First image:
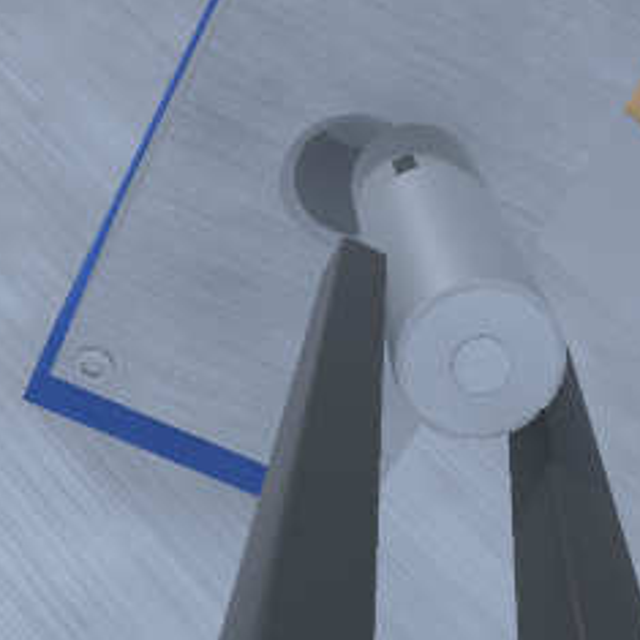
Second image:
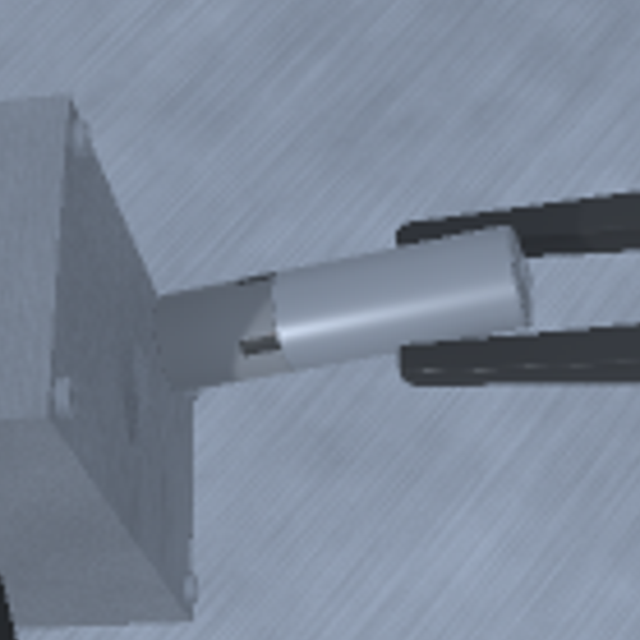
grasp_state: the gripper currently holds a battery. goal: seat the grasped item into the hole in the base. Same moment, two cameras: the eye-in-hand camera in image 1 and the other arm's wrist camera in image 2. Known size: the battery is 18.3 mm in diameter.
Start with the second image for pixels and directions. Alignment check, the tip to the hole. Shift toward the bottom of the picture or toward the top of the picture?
Down

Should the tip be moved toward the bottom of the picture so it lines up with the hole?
Yes
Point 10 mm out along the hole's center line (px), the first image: (353, 214)
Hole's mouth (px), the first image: (356, 185)
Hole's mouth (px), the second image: (136, 393)

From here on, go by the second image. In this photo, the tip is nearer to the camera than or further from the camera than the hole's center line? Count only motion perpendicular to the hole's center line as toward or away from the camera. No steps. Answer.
Nearer
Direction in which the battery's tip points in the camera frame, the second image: [-0.97, 0.20, 0.17]
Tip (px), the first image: (414, 183)
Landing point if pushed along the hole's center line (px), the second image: (127, 346)

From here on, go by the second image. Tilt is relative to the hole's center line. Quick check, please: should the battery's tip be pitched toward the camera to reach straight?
Yes

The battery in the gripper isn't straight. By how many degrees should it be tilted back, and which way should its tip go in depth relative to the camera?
9°, tip toward the camera
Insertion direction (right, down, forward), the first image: [-0.01, -0.48, 0.88]
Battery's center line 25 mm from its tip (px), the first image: (435, 239)
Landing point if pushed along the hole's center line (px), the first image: (414, 159)
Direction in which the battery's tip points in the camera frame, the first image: [-0.12, -0.34, 0.93]
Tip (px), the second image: (172, 343)

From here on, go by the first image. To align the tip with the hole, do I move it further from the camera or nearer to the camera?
Further

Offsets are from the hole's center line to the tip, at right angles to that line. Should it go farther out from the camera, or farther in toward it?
Farther out from the camera, 4.8 mm.
